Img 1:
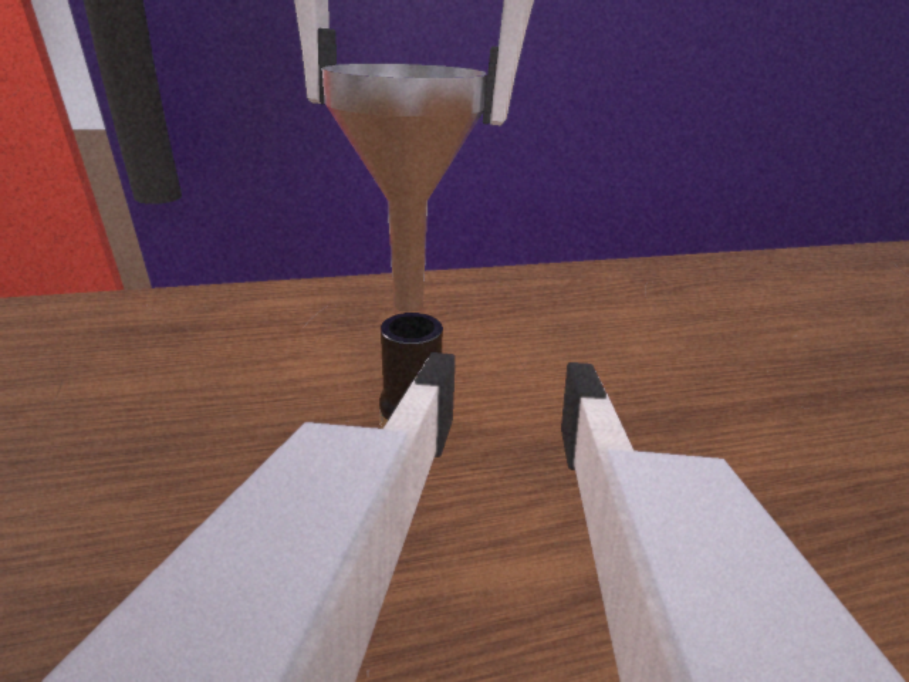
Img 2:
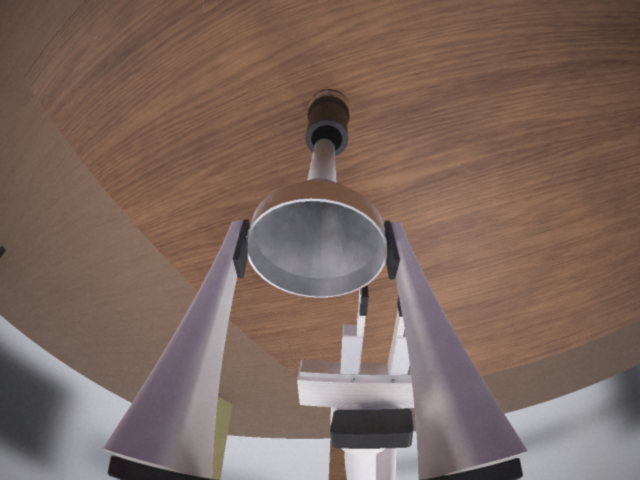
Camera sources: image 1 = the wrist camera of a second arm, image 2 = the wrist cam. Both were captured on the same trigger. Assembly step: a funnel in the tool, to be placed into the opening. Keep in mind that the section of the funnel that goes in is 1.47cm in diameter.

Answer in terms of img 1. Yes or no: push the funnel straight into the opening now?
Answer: Yes. It's lined up and straight, so slide it straight in.
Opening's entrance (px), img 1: [411, 326]
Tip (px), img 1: [408, 305]
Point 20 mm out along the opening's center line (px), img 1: [411, 282]
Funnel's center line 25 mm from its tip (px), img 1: [408, 247]
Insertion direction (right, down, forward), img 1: [-0.03, 0.85, 0.52]
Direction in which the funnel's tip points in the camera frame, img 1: [-0.04, 0.85, 0.52]
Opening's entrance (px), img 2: [326, 139]
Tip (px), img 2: [324, 147]
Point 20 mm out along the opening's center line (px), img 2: [325, 154]
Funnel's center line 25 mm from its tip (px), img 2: [322, 170]
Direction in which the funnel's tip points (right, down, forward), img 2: [0.05, -0.70, 0.72]
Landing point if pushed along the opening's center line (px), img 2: [325, 140]
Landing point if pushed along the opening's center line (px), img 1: [409, 327]
